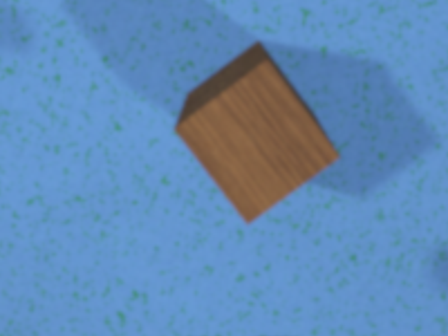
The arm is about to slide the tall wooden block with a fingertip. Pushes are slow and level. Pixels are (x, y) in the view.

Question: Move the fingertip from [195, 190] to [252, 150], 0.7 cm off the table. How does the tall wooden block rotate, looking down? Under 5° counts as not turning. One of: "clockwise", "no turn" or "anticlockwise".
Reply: anticlockwise
